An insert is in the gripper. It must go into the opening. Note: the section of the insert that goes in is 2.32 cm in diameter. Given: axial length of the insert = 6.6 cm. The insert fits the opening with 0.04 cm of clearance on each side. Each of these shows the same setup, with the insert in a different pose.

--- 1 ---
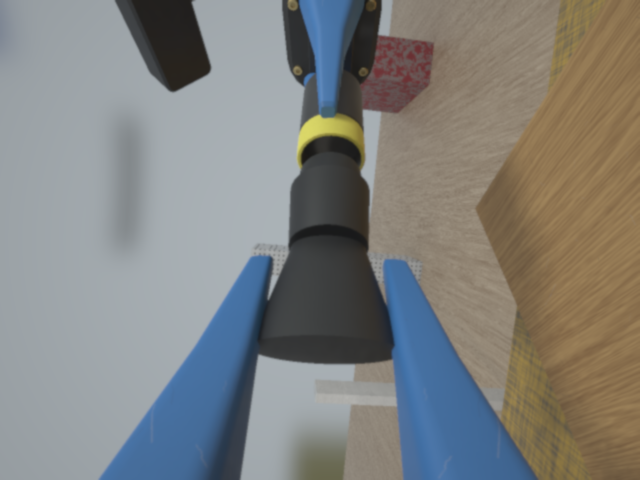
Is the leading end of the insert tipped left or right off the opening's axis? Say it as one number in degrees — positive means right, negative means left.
0

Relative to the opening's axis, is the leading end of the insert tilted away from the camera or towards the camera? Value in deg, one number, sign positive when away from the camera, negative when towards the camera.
0

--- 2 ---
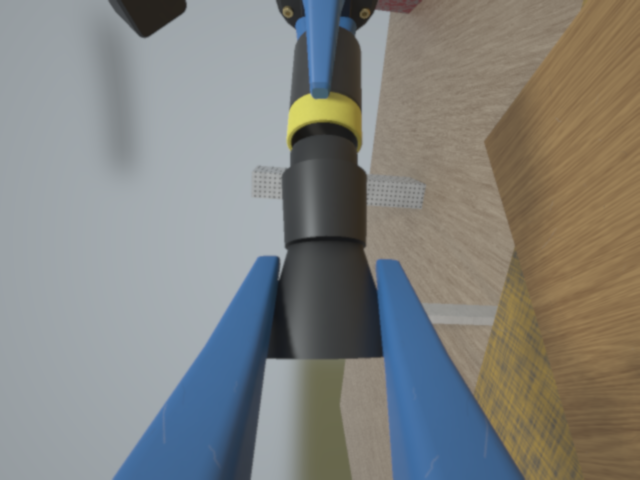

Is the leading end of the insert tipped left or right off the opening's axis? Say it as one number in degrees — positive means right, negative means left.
-3

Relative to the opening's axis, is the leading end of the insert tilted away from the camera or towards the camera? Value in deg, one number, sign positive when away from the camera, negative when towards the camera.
-6

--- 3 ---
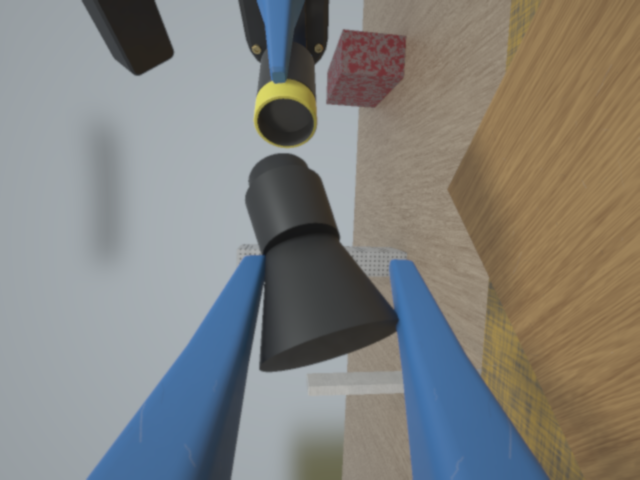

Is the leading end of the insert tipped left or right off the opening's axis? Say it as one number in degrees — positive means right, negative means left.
-15

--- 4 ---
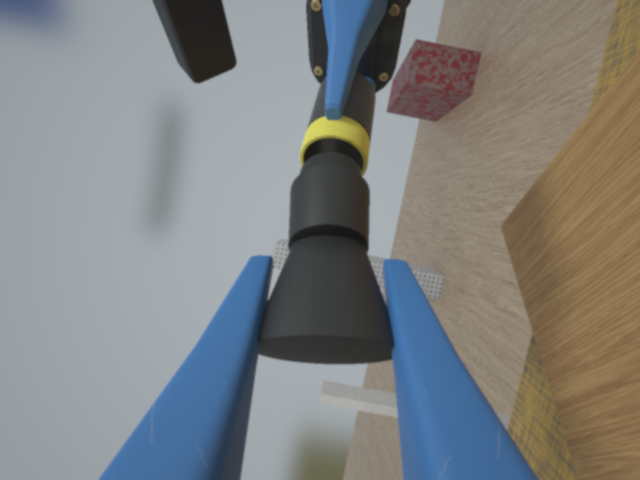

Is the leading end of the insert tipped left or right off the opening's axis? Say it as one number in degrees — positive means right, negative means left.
-7

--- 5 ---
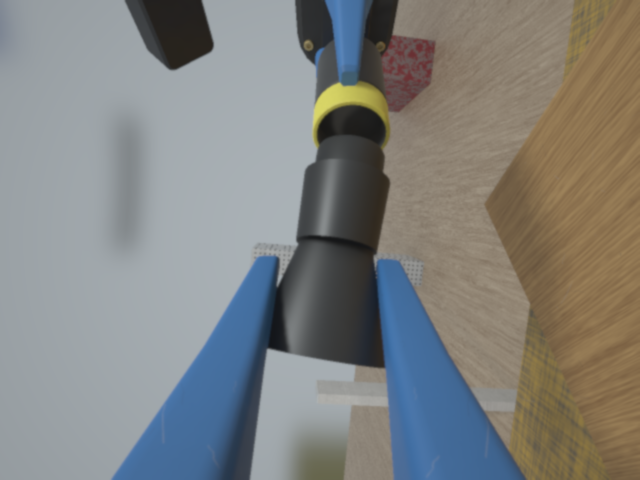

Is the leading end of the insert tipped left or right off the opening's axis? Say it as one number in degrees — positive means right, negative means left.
9

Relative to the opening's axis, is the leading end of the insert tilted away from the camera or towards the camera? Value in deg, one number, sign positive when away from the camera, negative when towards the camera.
-20
